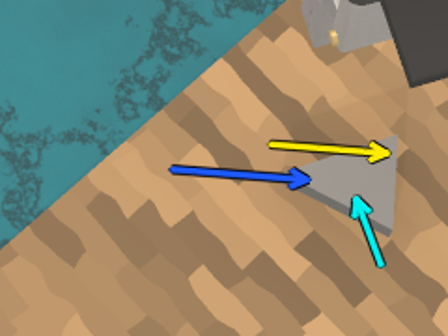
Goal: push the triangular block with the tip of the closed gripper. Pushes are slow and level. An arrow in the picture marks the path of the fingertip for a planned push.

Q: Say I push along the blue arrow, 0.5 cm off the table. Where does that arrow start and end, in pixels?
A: From (172, 169) to (306, 179)

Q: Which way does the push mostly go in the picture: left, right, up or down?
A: right

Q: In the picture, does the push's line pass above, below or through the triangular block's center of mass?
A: Through it

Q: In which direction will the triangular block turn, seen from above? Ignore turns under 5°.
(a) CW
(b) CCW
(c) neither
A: c
